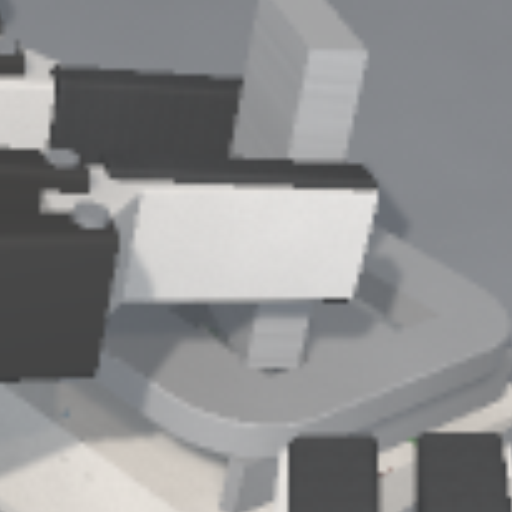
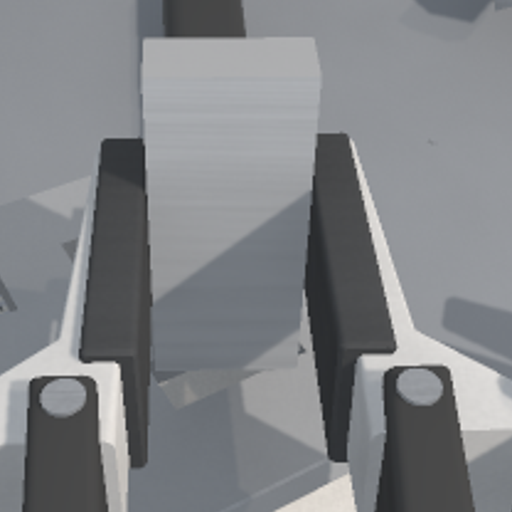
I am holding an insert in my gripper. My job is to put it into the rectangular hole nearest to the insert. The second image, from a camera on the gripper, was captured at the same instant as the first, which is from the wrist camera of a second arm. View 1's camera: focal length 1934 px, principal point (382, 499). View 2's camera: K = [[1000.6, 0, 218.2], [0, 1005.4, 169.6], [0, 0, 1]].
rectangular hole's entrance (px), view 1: (239, 333)
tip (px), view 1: (249, 331)
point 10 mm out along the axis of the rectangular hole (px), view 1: (251, 278)
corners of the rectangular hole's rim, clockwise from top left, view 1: (166, 308), (211, 293), (313, 359), (269, 375)
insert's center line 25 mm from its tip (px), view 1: (278, 190)
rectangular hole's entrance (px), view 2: (226, 357)
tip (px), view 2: (225, 347)
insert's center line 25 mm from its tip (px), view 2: (227, 226)
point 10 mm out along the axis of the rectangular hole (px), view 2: (226, 311)
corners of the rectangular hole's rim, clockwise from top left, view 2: (145, 363), (272, 310), (306, 351), (176, 410)
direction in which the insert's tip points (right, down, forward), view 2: [-0.01, 0.78, 0.62]
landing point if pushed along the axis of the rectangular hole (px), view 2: (225, 349)
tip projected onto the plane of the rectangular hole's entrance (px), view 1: (249, 333)

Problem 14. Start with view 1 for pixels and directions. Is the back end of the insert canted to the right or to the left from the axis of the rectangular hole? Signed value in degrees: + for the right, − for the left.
-1

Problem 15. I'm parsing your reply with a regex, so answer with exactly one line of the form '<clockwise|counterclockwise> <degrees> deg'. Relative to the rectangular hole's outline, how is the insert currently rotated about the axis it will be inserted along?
clockwise 28 deg
